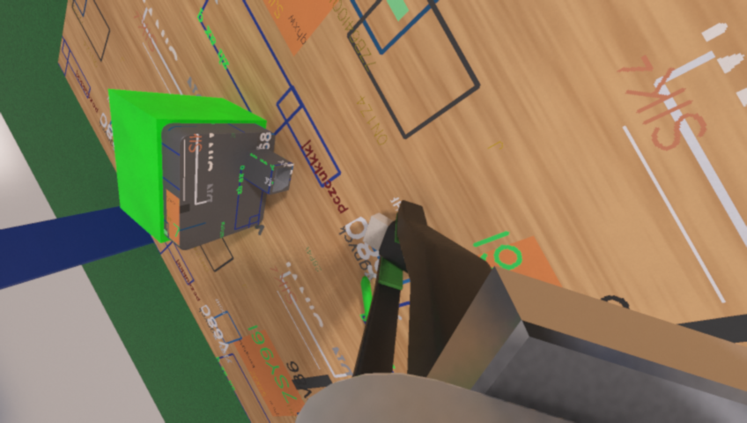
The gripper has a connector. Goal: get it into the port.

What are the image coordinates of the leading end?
(373,225)
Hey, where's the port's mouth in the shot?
(282,179)
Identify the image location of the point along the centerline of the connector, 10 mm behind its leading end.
(389,235)
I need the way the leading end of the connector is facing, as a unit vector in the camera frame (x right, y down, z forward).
[-0.79, -0.46, 0.40]
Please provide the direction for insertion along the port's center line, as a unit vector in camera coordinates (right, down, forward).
[-0.82, -0.46, 0.34]
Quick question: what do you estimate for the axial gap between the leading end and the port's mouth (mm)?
63 mm
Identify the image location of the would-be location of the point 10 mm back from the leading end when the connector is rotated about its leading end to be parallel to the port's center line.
(390,235)
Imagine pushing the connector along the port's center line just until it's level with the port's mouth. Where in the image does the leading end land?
(281,172)
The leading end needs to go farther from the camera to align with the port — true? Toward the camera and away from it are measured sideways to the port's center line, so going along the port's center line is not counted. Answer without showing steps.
Yes
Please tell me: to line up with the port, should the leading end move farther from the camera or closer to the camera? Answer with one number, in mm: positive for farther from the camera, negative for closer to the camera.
3
